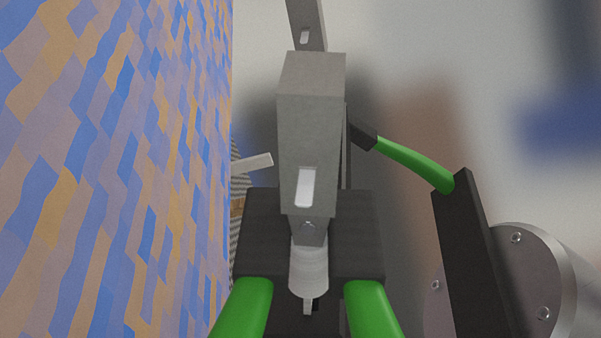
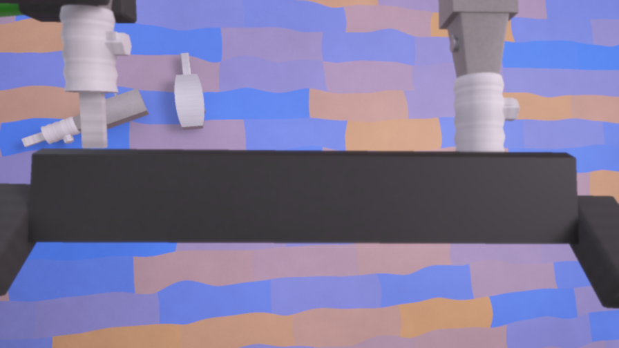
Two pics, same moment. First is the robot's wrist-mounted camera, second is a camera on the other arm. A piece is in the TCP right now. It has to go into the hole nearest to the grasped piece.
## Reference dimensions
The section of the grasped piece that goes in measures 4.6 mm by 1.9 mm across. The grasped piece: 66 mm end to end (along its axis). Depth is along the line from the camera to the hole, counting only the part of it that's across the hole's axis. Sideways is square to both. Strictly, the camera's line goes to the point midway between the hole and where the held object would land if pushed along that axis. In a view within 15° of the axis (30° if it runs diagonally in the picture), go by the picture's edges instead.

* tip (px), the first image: (307, 306)
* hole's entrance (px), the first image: (313, 301)
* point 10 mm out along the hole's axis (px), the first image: (307, 278)
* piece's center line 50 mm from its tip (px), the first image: (311, 152)
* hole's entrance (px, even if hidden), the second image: (102, 152)
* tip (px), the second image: (95, 147)
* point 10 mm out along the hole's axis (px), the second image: (103, 105)
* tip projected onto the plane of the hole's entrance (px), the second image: (94, 152)
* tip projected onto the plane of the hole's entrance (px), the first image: (308, 309)
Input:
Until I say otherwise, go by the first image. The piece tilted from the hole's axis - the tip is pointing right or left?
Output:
left
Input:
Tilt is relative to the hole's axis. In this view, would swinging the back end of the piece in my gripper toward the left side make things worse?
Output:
No
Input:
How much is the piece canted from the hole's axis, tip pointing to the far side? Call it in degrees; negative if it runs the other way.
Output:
4
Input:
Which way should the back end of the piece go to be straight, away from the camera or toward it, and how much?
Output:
Away from the camera, 4 degrees.
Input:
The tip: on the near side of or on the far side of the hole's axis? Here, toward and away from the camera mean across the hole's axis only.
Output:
near side
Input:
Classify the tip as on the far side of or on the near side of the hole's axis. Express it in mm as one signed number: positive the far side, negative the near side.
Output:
-2
